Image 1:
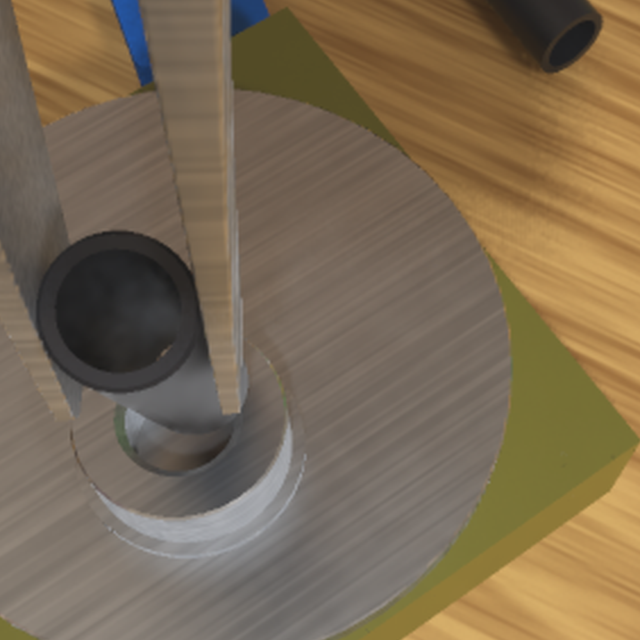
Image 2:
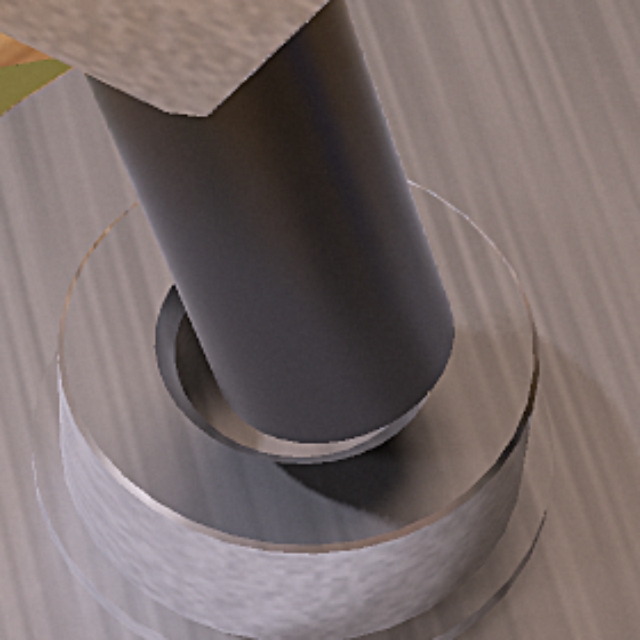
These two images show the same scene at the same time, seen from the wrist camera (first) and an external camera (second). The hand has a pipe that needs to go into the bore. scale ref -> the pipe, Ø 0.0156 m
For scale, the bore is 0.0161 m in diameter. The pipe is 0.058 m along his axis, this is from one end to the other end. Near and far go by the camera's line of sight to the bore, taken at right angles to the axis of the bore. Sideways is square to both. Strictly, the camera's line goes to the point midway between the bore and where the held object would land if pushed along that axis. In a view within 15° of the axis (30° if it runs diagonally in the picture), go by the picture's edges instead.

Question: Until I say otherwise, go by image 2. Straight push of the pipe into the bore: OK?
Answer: Not yet. Tilt the pipe's rear end 16° right and 4° to the near side, pivoting on its bottom. Shift the pipe 0.2 cm left and 0.4 cm to the far side. Then push it straight in.
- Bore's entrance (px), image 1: (178, 416)
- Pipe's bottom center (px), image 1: (193, 380)
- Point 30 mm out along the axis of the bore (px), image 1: (142, 327)
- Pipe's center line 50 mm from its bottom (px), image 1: (133, 325)
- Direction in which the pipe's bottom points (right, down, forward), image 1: [-0.09, 0.01, 1.00]
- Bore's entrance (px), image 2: (296, 342)
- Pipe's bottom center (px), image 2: (333, 344)
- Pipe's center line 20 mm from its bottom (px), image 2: (255, 143)
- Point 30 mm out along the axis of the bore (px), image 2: (314, 62)
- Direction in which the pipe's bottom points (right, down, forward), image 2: [0.34, 0.65, 0.68]
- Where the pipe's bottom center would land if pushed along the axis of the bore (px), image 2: (329, 391)
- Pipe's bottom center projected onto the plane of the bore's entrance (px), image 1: (198, 395)
